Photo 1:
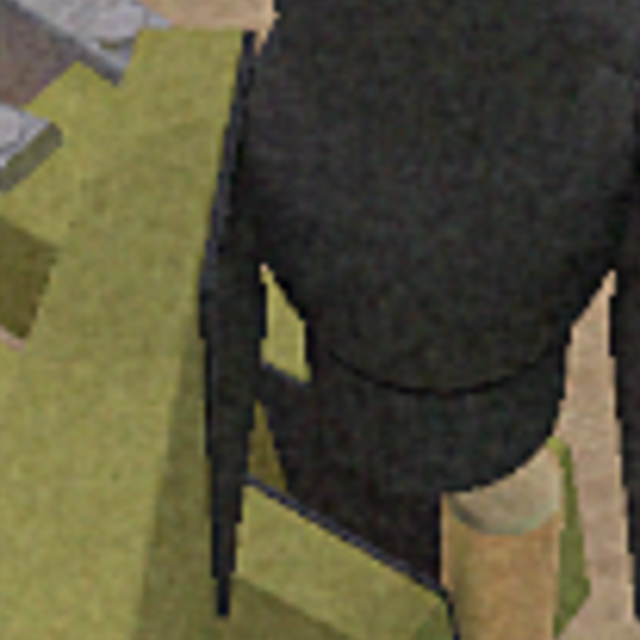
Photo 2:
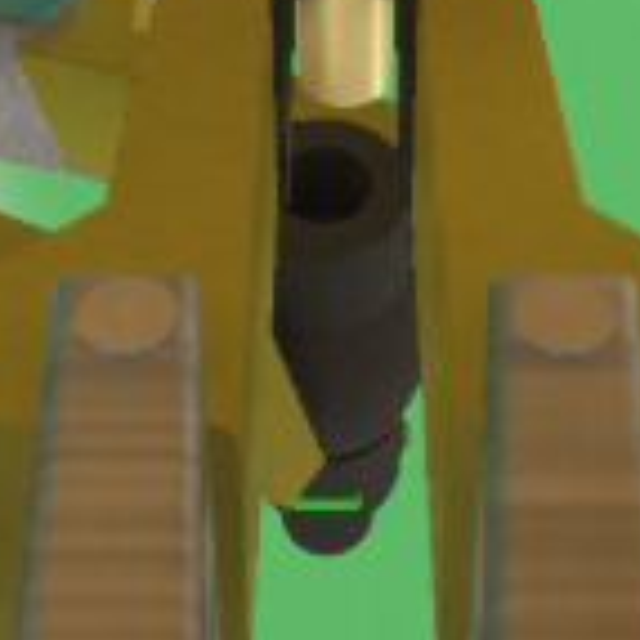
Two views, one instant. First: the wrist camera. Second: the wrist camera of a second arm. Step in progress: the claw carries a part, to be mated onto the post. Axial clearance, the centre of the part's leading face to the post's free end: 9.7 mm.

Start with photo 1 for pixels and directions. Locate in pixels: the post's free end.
[502, 476]
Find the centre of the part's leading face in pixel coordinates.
[436, 385]
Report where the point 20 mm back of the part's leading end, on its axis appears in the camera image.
[440, 190]
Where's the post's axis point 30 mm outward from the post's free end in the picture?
[511, 194]
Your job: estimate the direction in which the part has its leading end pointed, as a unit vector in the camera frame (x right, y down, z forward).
[-0.02, 0.62, 0.79]
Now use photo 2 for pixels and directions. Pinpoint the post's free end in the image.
[344, 77]
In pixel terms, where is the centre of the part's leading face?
[323, 184]
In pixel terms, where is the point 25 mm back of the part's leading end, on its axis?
[325, 340]
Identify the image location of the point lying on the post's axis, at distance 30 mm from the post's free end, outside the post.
[344, 284]
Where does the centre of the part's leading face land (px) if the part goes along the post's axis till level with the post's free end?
[323, 110]
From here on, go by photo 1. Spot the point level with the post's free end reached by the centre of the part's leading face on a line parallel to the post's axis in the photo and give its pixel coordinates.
[437, 466]
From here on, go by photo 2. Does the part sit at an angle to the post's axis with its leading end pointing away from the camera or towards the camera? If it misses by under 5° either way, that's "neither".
neither
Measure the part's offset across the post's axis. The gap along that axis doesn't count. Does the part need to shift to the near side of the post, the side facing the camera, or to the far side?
far
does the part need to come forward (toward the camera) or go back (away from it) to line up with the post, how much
back, 3.8 mm
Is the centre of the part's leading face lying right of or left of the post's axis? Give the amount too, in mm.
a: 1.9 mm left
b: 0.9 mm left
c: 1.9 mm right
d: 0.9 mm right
a
